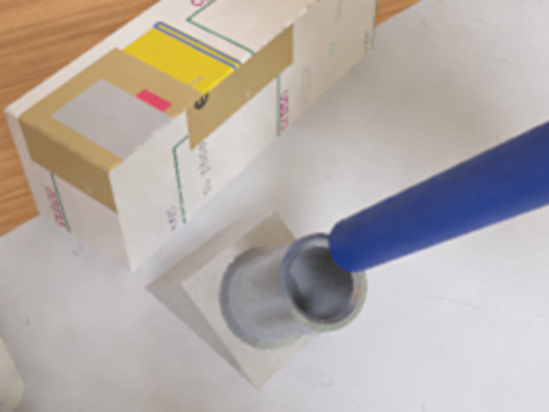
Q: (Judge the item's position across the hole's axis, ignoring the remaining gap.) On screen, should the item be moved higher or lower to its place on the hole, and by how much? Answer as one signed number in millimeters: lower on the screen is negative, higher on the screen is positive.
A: -5.4 mm

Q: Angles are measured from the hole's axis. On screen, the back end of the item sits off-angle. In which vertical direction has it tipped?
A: Up

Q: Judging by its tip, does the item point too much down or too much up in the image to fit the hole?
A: down

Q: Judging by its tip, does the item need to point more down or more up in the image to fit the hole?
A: up

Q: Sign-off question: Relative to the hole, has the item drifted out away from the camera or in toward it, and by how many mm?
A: Out away from the camera, 8.1 mm

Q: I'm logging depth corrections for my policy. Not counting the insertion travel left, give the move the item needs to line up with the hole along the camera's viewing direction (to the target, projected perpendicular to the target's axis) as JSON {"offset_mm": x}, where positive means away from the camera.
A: {"offset_mm": -8.1}
